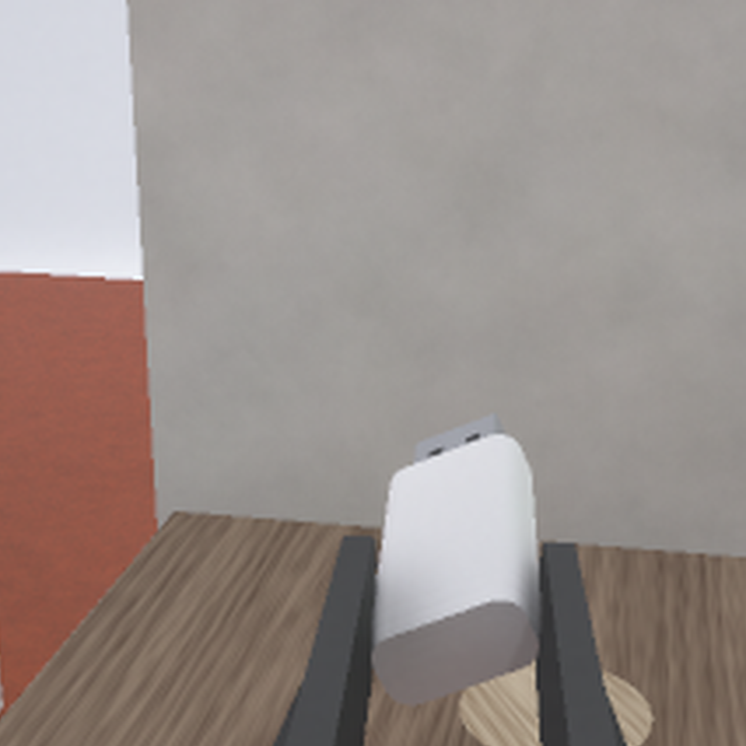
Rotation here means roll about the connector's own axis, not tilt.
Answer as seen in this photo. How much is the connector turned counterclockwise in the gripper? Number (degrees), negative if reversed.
25
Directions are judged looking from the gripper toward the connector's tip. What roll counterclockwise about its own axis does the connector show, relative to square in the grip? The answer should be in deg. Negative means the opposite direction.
25
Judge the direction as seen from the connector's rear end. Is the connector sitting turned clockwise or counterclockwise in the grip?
counterclockwise
